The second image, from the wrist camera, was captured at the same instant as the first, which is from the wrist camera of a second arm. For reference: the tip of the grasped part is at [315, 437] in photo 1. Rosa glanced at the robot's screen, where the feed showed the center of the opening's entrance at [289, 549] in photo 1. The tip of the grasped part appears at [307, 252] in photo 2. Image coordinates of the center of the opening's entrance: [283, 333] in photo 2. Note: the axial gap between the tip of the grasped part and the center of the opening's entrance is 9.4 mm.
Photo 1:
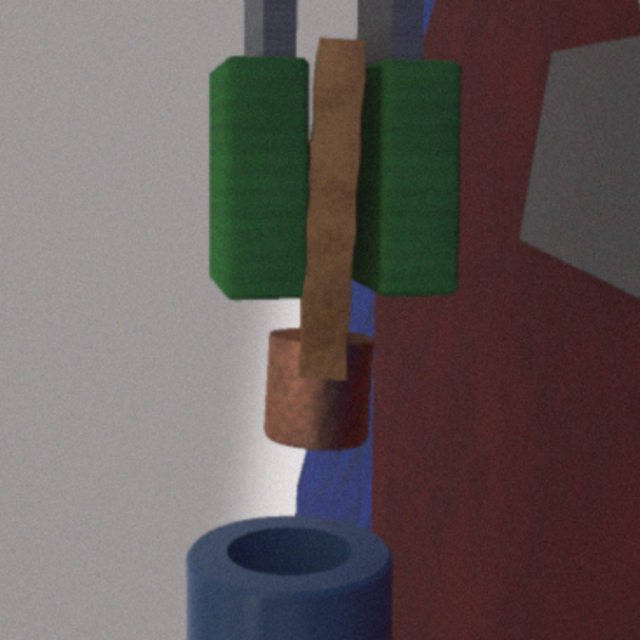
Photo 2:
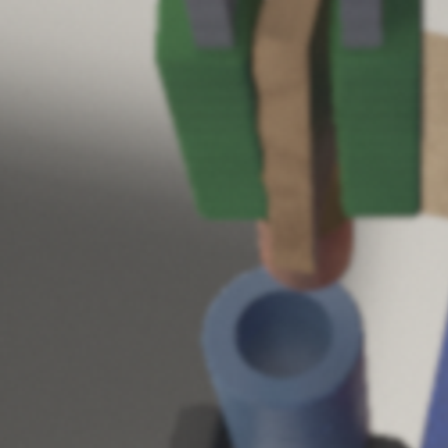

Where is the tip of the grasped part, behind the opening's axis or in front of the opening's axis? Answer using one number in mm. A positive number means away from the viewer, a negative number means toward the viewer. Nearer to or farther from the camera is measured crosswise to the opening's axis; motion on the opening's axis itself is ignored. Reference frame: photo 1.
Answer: 5.5
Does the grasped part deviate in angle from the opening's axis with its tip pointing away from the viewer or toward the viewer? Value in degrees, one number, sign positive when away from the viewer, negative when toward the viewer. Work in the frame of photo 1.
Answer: -0.9
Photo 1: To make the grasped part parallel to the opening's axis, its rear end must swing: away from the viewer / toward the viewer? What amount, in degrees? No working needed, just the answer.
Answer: 0.9 degrees toward
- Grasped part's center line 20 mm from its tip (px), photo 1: [327, 239]
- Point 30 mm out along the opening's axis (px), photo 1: [289, 236]
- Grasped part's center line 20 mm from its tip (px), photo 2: [303, 133]
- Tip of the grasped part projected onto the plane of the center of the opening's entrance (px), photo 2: [314, 298]
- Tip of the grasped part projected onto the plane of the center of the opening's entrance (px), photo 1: [315, 529]
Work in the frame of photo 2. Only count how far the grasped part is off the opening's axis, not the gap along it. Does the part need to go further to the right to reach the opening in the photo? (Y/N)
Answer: N
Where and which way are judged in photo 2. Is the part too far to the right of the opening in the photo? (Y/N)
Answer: Y
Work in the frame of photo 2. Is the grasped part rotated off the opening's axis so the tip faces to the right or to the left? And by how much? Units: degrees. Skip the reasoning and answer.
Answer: 3.5 degrees left
